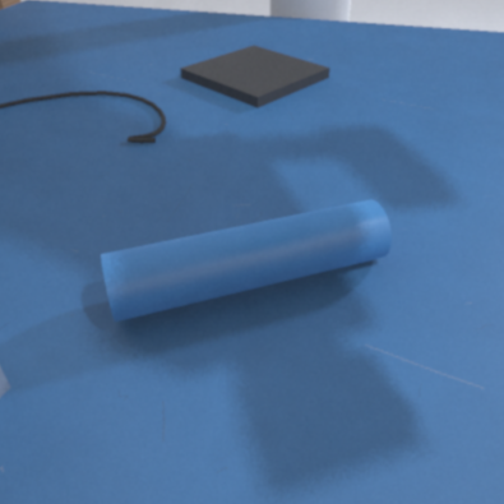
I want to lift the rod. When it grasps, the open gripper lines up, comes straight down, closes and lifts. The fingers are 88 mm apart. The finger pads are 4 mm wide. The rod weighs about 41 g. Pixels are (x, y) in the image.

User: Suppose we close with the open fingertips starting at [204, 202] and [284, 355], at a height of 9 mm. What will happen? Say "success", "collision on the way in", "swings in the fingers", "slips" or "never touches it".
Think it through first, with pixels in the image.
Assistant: Way in: clear.
The fingers overlap it by 14 mm from their tips.
Width at the pads: 23 mm
Once gripped, the pads press on it head-on.
Weight: about 41 g
Center of mass: [252, 256], 6 mm horizontally from the middle of where it's gripped
The pads can hold that.
Answer: success
